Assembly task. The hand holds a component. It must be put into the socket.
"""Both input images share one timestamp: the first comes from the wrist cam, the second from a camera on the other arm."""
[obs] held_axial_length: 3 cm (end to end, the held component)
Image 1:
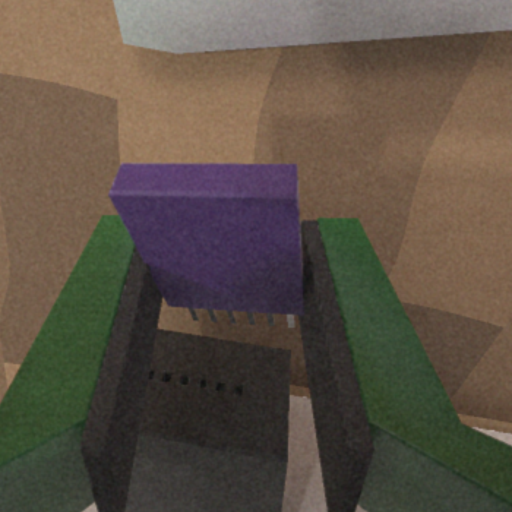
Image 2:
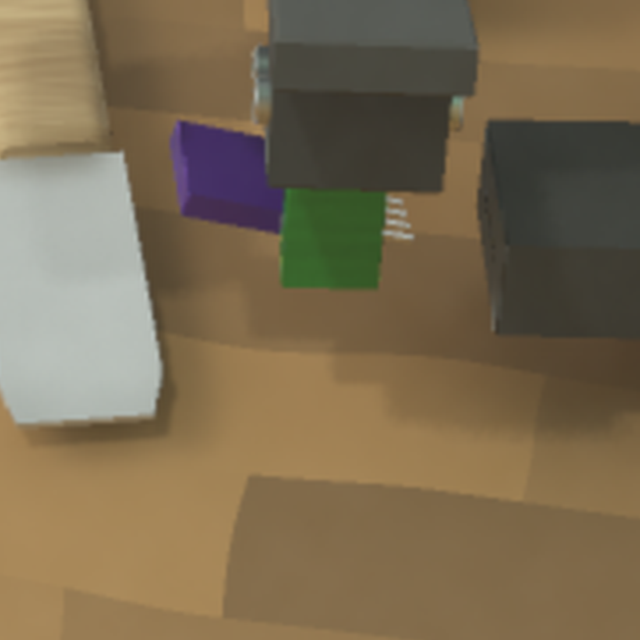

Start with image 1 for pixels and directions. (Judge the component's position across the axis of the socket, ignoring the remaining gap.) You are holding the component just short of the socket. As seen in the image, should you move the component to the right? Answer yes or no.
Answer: No

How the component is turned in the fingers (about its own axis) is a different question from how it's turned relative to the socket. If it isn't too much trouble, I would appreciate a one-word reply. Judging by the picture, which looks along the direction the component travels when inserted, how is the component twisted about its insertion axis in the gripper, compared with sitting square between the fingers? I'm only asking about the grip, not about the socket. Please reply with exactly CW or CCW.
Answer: CW

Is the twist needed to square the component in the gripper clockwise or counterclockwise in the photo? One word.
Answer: counterclockwise

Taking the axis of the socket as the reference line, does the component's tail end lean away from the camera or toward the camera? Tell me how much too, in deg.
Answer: 15 deg toward

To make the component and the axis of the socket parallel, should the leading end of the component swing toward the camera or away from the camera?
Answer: Toward

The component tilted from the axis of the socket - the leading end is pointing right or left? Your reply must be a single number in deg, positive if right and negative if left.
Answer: +9

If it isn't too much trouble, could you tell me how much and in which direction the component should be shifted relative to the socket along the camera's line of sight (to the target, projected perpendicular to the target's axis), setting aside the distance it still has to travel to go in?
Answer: 1 mm toward the camera

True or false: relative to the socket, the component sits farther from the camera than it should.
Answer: True
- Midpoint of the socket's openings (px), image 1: (193, 381)
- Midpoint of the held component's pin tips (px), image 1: (243, 321)
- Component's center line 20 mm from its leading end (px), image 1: (220, 241)
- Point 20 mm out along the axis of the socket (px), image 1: (189, 278)
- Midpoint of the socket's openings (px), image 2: (489, 225)
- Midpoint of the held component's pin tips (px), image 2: (403, 210)
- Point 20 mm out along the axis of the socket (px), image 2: (330, 221)
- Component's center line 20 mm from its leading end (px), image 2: (256, 181)
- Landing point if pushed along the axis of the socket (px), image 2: (483, 211)
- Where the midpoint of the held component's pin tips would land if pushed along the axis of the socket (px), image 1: (241, 369)

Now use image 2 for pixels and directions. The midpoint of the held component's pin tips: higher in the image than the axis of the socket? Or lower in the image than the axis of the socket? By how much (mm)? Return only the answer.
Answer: 2 mm higher

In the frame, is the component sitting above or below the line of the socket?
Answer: Above

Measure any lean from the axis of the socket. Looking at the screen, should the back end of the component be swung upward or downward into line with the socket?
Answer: downward

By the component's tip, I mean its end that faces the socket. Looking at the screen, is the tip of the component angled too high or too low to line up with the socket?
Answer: Too low
